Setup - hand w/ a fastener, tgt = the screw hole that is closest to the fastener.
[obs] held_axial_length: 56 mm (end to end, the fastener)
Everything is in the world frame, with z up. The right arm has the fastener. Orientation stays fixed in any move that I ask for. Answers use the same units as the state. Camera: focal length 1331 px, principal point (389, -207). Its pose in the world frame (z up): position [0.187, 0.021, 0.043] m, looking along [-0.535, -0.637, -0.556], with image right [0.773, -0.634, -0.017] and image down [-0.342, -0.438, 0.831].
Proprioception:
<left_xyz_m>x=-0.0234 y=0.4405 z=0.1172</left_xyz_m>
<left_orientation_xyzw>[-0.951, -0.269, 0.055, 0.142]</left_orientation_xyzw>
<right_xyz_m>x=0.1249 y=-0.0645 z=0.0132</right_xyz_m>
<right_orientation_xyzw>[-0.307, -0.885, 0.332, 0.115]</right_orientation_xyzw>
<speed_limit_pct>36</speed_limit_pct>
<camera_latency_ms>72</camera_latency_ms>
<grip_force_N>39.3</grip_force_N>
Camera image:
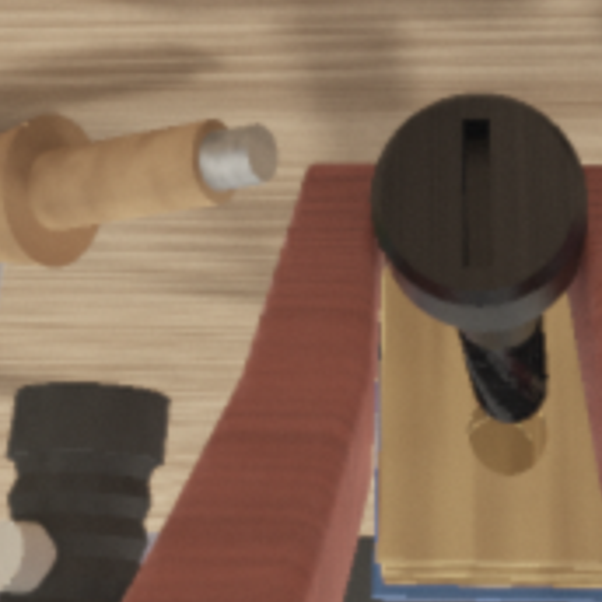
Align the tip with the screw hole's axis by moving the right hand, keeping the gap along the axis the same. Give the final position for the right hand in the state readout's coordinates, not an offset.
x=0.1254 y=-0.0649 z=0.0151
